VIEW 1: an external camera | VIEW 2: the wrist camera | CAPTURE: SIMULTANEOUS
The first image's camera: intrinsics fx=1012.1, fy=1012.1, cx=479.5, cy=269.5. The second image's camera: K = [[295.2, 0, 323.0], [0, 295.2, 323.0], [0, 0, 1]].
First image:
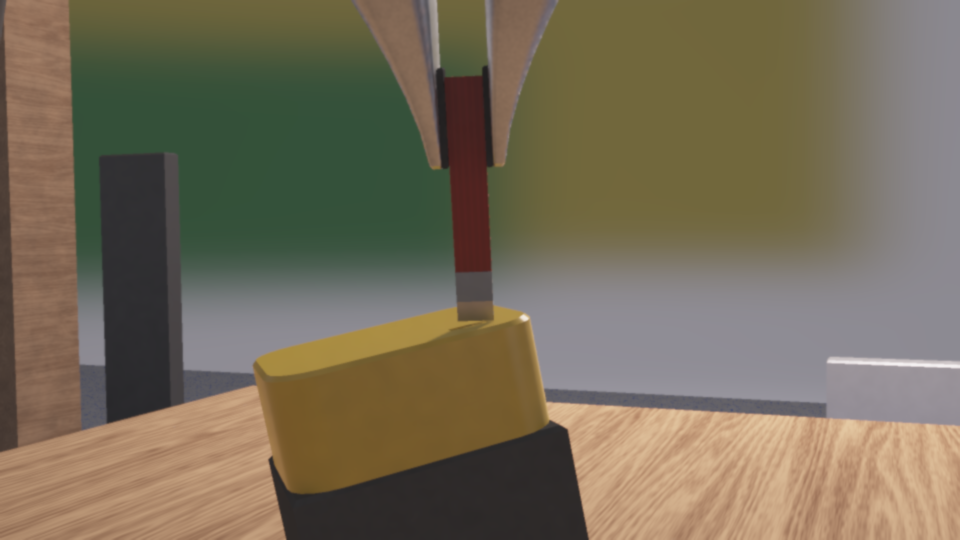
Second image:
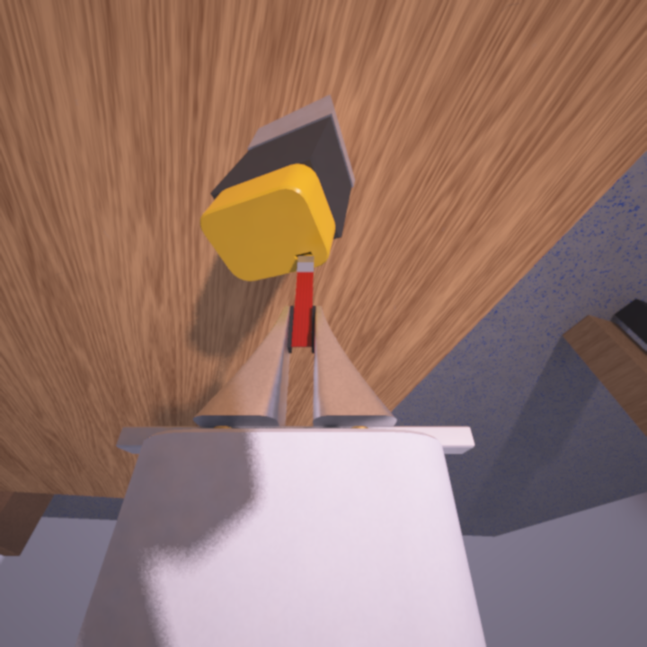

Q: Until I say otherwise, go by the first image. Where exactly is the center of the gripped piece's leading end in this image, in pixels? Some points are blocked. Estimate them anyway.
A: (475, 320)
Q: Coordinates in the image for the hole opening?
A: (469, 325)
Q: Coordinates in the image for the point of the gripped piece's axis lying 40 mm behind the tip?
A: (465, 119)
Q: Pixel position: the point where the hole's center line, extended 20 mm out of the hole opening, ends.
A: (450, 227)
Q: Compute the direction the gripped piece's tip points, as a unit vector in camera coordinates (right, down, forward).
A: [0.05, 0.97, 0.22]
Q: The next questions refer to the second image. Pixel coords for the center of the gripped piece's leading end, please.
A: (306, 256)
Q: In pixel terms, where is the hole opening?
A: (303, 255)
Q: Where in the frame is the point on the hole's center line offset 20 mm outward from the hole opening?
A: (294, 283)
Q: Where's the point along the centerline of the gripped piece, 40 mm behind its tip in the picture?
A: (302, 328)
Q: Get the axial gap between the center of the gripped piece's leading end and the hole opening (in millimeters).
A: 0.7 mm
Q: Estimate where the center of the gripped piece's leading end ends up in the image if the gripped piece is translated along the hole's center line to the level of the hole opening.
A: (306, 255)
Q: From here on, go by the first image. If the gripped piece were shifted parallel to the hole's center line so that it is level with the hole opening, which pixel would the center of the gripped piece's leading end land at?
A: (476, 323)
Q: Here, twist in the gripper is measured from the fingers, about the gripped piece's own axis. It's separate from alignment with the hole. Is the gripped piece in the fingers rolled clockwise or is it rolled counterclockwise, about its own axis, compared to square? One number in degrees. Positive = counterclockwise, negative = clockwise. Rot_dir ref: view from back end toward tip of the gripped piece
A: 0
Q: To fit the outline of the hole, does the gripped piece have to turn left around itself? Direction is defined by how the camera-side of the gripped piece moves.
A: no
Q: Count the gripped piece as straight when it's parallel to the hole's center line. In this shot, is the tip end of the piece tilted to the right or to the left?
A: It's tilted to the left.
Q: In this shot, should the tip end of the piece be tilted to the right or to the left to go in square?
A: It should be tilted to the right.
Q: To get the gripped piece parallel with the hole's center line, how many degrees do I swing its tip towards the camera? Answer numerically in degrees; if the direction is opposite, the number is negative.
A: 7
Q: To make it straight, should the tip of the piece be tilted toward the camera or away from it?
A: The tip should be tilted 7° toward the camera.
